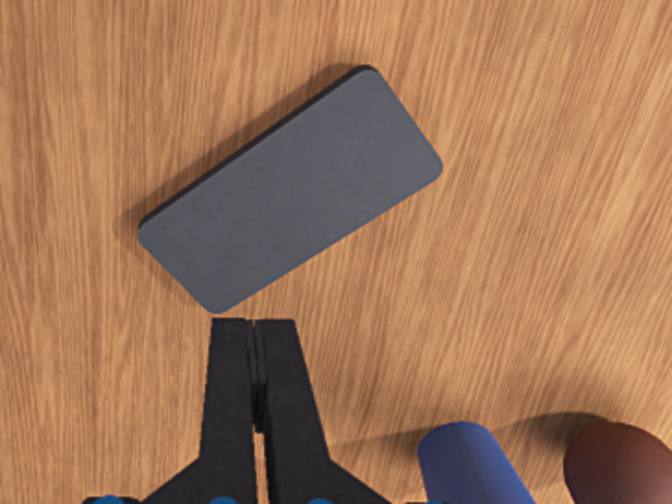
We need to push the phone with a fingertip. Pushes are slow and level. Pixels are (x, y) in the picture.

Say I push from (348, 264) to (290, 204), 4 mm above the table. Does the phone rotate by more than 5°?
No
